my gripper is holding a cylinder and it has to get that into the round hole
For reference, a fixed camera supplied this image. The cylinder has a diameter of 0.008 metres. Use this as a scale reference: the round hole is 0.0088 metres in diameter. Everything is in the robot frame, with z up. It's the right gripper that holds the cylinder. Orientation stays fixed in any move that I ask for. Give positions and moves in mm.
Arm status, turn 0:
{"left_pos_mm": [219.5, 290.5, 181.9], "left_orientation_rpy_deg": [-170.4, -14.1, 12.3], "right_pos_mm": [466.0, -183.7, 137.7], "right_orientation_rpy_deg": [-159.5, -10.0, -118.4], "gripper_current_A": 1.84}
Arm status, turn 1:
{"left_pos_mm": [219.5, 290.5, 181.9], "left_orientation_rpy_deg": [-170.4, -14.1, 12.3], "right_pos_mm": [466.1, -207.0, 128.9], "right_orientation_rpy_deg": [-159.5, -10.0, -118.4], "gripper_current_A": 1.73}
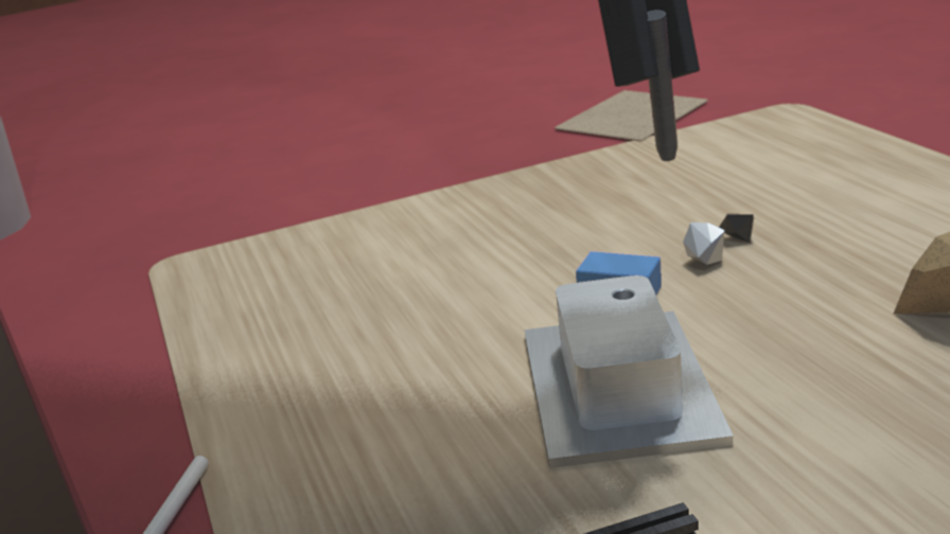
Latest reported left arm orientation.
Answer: [-170.4, -14.1, 12.3]

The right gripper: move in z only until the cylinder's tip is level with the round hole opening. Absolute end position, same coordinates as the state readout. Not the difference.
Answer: [466.1, -207.0, 63.2]
